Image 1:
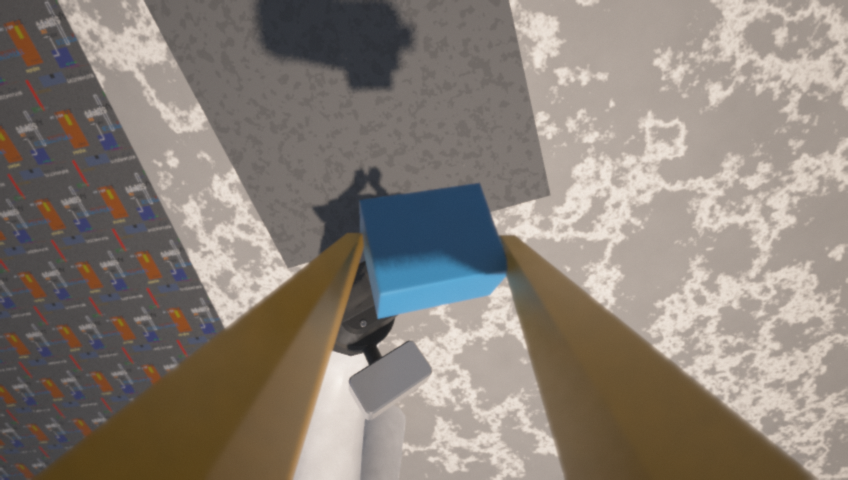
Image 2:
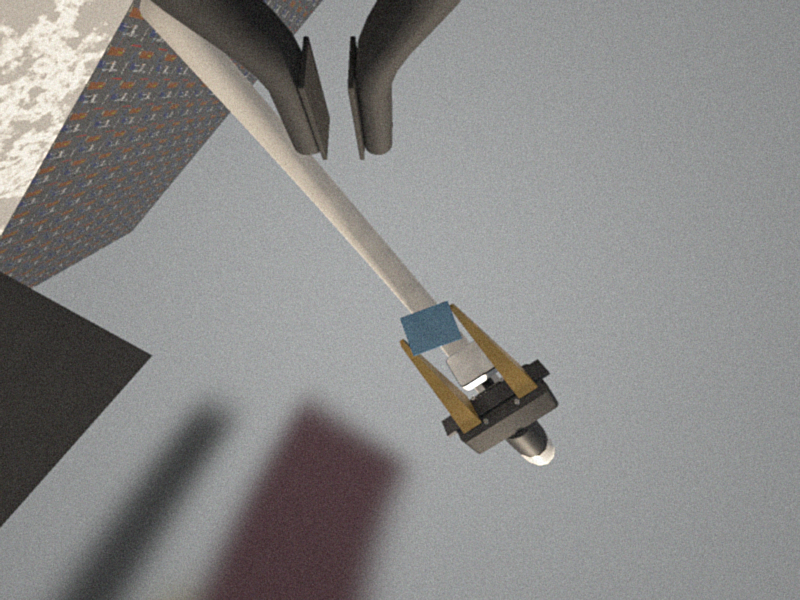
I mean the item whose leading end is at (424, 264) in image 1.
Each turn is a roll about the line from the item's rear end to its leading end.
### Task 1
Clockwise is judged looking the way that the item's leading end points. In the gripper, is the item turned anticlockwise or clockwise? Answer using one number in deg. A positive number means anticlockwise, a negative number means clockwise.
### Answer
15.2
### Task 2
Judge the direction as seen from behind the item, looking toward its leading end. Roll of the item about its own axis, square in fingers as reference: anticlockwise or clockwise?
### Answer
anticlockwise
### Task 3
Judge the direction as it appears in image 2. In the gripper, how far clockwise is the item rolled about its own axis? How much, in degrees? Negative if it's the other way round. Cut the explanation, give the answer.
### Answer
15.2
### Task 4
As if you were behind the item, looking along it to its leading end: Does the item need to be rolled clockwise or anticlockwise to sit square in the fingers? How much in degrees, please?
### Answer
clockwise, 15.2°
